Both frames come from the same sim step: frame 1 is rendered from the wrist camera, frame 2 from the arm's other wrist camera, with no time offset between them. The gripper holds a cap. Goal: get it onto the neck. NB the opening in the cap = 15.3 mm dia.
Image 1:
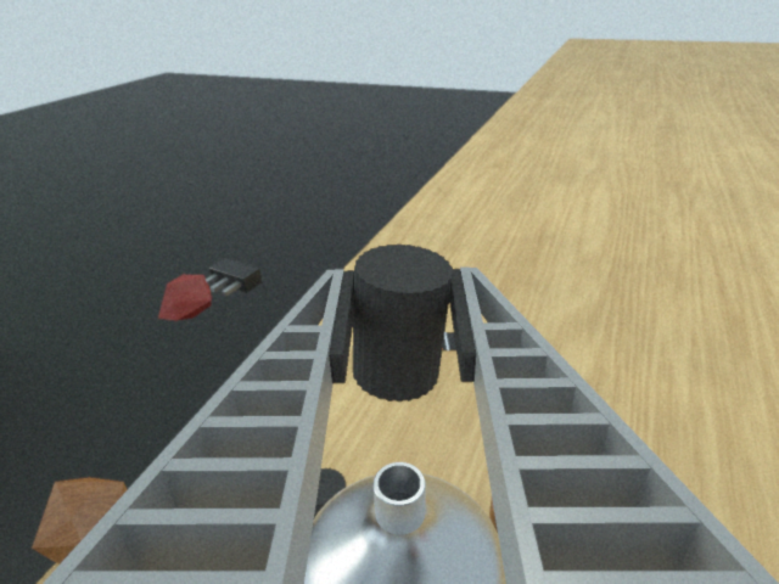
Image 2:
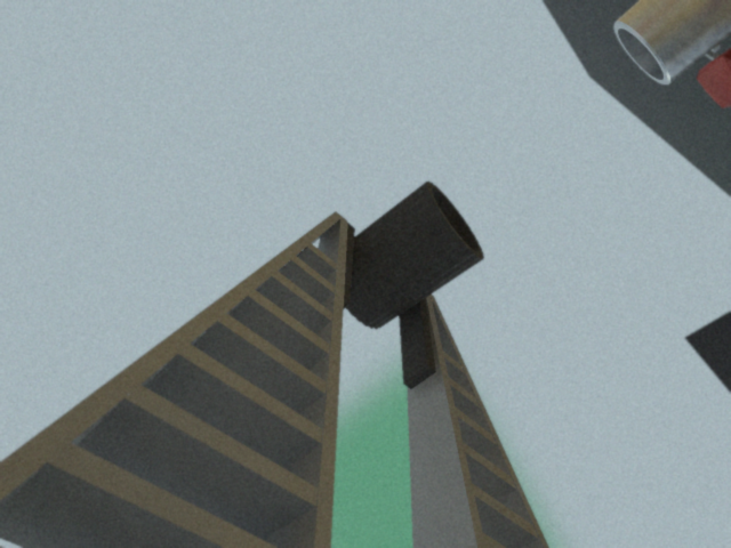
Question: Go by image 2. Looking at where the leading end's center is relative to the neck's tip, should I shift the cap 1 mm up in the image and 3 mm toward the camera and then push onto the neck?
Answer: No. That move goes the wrong way. Swing the cap's tail end 4° down in the image and 2° away from the camera, pivoting on its leading end. Shift the cap 1 mm up in the image and 3 mm away from the camera. Then slide it straight on.
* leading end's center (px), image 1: [395, 371]
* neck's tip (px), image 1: [399, 482]
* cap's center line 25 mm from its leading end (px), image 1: [403, 271]
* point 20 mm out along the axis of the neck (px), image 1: [397, 428]
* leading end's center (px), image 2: [455, 219]
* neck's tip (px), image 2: [640, 54]
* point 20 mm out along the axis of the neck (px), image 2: [541, 138]
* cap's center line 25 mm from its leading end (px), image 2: [359, 288]
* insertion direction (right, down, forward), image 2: [0.70, -0.60, -0.39]
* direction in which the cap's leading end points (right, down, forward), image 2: [0.75, -0.55, -0.36]
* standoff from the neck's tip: 41 mm
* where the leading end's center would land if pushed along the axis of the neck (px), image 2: [649, 57]
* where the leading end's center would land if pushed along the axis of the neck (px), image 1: [399, 492]
